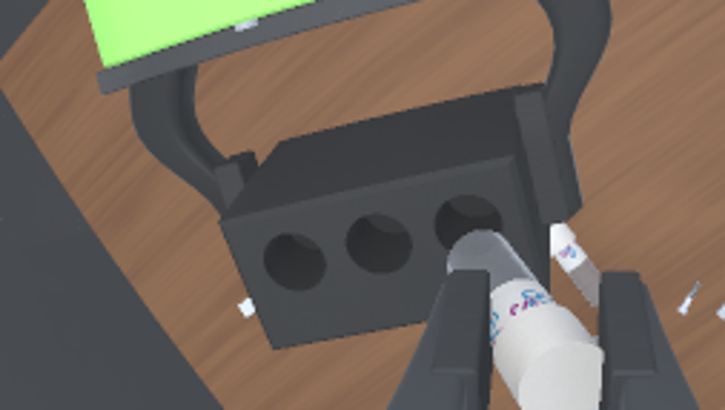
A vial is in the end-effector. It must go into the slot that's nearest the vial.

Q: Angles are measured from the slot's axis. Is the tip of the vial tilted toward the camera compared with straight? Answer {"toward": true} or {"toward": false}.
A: {"toward": false}

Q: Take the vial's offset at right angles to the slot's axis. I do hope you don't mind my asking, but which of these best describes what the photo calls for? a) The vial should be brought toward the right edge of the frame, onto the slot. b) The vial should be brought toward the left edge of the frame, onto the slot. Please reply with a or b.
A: b

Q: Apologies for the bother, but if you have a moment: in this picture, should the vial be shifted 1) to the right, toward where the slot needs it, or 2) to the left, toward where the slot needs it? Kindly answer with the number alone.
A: 2

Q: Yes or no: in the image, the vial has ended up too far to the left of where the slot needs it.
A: No

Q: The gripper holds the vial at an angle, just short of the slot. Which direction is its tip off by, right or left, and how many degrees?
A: Left, 21 degrees
